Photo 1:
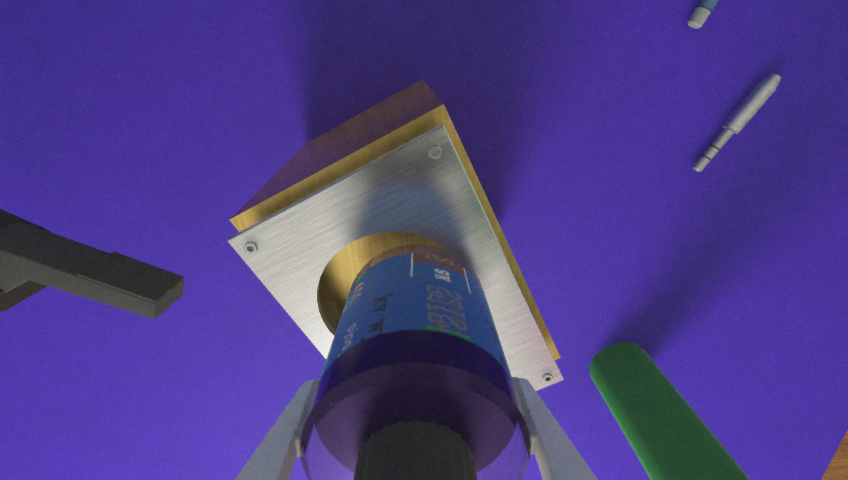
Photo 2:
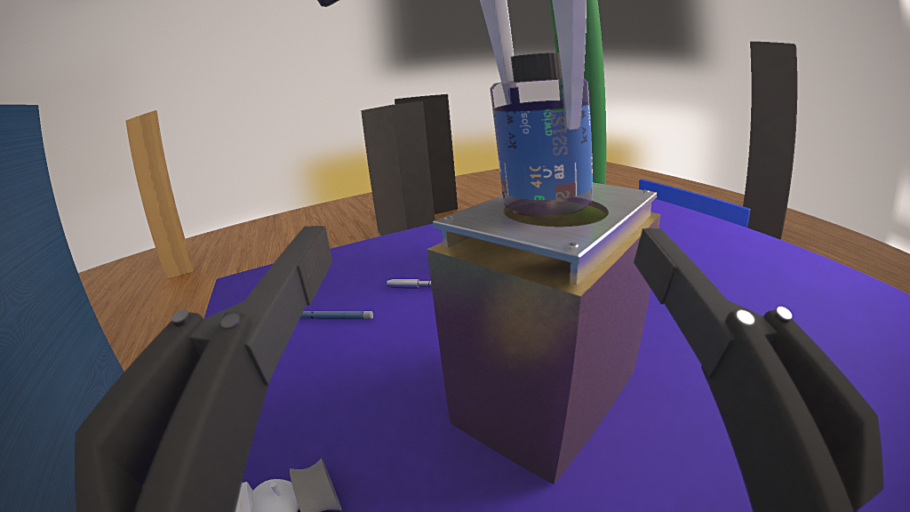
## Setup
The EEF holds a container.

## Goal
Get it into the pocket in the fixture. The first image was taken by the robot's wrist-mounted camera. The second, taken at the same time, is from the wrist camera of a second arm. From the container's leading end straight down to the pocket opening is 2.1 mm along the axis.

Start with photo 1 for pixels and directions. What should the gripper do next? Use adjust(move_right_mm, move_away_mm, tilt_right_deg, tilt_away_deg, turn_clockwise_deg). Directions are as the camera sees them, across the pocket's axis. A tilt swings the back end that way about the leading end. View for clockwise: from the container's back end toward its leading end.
adjust(-7.6, -0.3, 3, 5, 0)
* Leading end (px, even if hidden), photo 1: (416, 304)
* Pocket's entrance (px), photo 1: (394, 301)
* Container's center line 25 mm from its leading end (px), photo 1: (416, 350)
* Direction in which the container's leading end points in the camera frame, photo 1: [-0.01, -0.36, 0.93]
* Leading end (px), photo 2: (548, 201)
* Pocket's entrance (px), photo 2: (555, 209)
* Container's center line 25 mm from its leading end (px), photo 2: (545, 153)
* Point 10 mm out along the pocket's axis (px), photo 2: (555, 189)
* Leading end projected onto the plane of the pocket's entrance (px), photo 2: (548, 205)
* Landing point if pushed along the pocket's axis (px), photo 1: (416, 301)

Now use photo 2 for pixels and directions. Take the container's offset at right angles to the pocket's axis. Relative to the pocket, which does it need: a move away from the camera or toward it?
toward

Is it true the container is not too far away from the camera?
No
